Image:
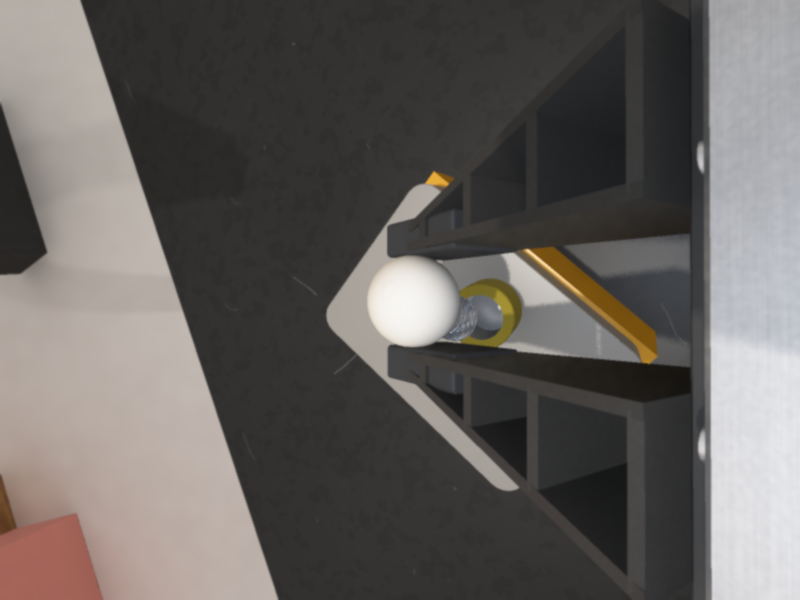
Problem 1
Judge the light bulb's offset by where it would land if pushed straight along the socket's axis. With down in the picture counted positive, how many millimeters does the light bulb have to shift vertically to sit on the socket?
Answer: 0.7 mm
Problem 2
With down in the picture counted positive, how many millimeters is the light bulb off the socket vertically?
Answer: -0.7 mm
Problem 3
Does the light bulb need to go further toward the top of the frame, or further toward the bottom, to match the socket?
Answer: Further toward the bottom
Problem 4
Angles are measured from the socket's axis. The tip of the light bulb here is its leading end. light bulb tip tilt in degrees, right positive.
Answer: 8
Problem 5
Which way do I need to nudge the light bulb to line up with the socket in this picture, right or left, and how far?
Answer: Right, 5.3 mm
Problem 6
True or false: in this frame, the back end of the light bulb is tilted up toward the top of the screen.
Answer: True
